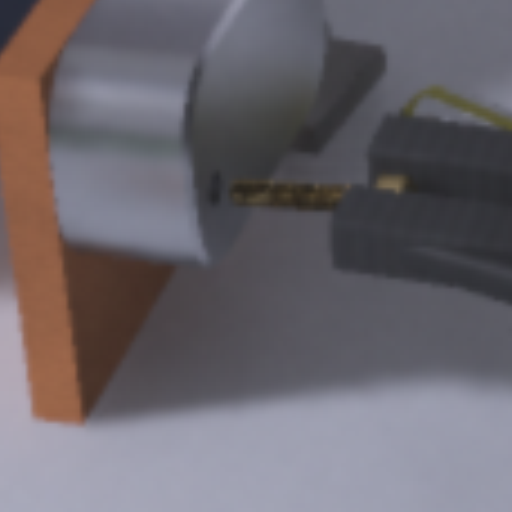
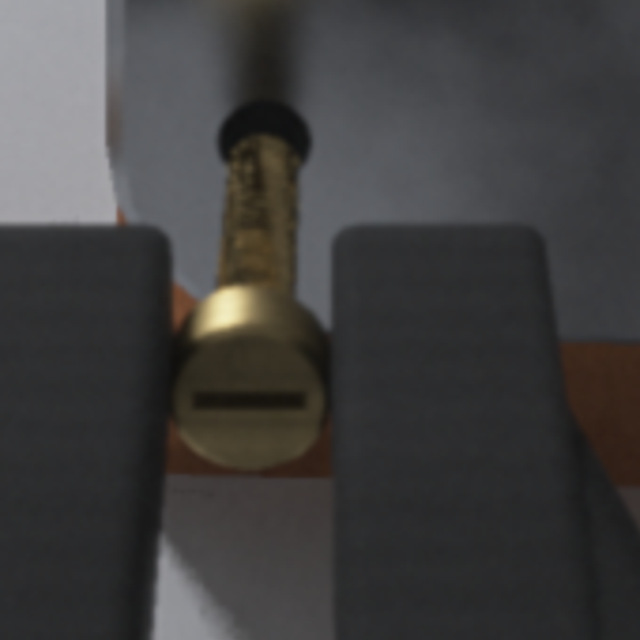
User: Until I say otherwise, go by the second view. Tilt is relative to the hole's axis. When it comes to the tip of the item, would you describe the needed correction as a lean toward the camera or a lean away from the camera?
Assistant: Toward
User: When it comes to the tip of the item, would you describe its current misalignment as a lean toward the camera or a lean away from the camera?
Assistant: Away
